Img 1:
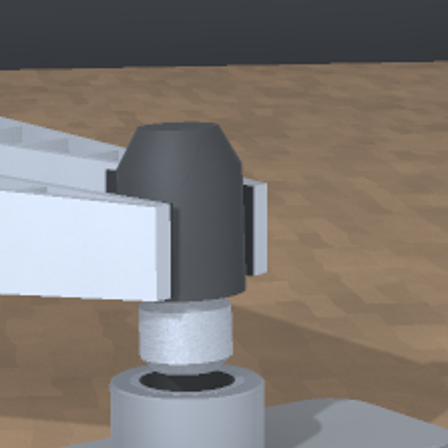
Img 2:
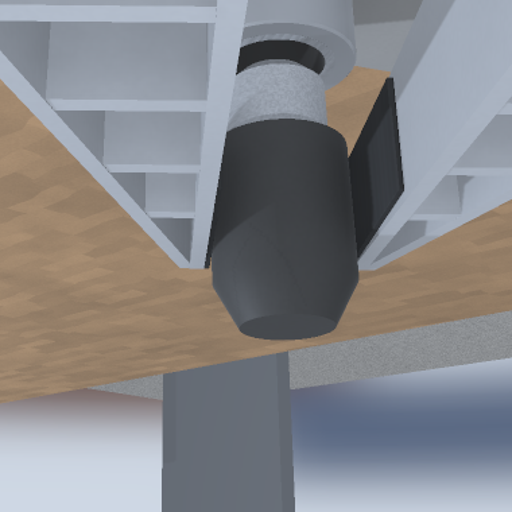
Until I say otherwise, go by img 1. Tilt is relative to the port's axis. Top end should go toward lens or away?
toward
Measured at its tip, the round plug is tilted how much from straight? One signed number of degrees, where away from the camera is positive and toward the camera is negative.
-1.8°
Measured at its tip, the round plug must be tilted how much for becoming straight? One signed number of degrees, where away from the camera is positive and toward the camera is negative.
+1.8°
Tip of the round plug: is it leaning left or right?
Right.
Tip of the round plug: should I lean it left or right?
Left.
